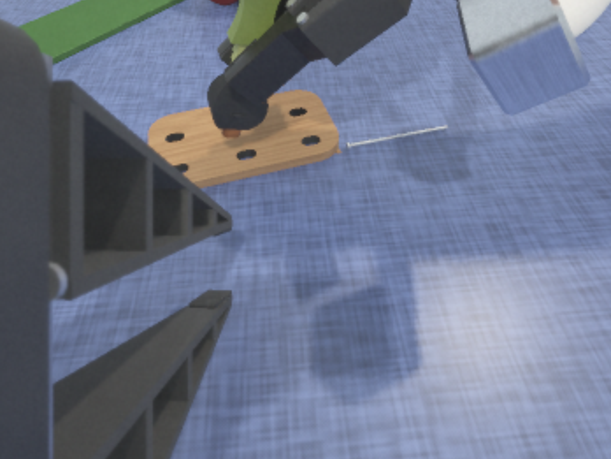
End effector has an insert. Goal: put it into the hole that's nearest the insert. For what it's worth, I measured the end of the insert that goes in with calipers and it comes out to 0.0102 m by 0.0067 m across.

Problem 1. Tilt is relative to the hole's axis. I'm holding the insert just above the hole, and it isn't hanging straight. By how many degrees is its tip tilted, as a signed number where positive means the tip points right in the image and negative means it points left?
-19°
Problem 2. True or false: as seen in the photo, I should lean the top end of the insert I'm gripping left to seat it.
True
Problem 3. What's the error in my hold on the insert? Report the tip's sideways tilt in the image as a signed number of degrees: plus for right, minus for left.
-19°
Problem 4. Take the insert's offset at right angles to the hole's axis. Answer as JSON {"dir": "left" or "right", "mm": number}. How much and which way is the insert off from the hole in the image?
{"dir": "left", "mm": 6.2}
